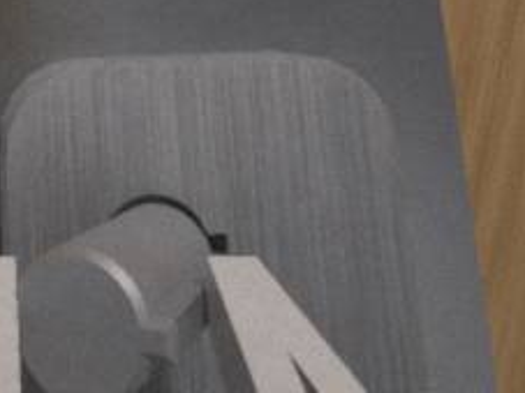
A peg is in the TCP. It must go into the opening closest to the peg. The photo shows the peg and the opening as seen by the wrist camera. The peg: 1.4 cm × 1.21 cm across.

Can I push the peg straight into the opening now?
Not yet. Swing the peg's tail end 25 deg to the right and 4 deg toward the bottom of the picture, pivoting on its tip. Then slide it straight in.
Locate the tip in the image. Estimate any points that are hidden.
(160, 261)
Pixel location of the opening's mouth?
(155, 254)
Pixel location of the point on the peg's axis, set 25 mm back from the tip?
(89, 320)
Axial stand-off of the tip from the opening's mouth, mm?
2.4 mm
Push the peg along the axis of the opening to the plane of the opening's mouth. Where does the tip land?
(156, 255)
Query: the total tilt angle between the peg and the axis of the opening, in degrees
25 deg
